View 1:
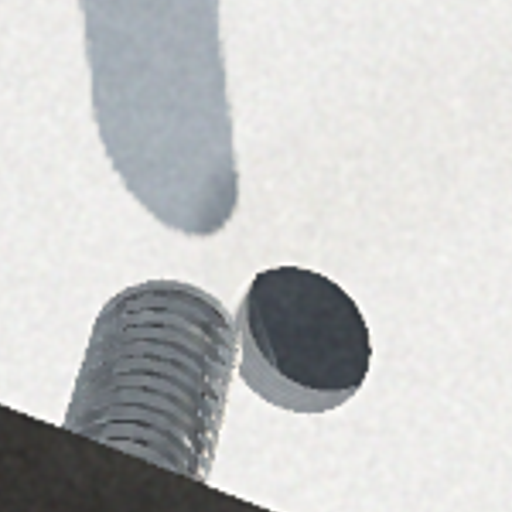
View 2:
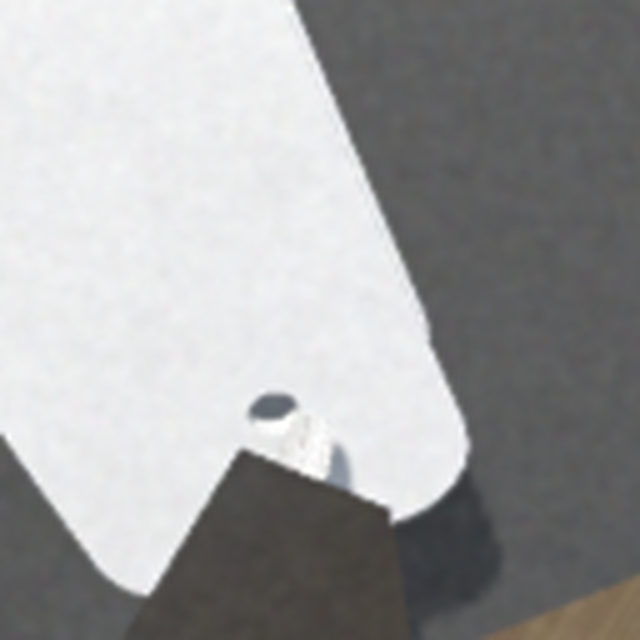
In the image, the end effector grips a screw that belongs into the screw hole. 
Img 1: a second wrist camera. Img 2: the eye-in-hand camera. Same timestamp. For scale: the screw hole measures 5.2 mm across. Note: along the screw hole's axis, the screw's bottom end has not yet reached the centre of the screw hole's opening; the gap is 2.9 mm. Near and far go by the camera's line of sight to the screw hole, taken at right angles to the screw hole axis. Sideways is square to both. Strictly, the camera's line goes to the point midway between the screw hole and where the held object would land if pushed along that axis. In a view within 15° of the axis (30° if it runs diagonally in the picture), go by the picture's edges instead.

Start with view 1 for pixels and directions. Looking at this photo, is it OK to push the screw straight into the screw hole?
Not yet. Tilt the screw's rear end 16 degrees up in the image and 4 degrees away from the camera, pivoting on its leading end. Shift the screw 3 mm down in the image and 2 mm toward the camera. Then slide it straight in.
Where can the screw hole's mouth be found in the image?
[297, 340]
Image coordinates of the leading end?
[168, 340]
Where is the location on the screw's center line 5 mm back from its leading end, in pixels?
[144, 424]
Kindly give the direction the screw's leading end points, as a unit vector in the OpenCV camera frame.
[0.00, -0.39, 0.92]
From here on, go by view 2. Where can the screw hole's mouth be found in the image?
[274, 413]
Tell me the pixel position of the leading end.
[311, 433]
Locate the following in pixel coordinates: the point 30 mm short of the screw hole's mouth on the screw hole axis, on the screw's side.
[315, 636]
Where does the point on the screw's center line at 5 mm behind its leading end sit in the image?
[304, 461]
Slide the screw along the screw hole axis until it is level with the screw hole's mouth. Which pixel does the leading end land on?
[307, 415]
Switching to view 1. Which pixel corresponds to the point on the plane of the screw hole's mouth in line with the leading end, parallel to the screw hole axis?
[205, 306]
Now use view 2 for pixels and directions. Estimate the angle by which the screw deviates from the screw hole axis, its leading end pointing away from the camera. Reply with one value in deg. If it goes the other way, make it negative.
9
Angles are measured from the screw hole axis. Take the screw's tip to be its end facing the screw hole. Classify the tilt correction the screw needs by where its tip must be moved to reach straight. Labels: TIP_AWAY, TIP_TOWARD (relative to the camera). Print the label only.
TIP_TOWARD
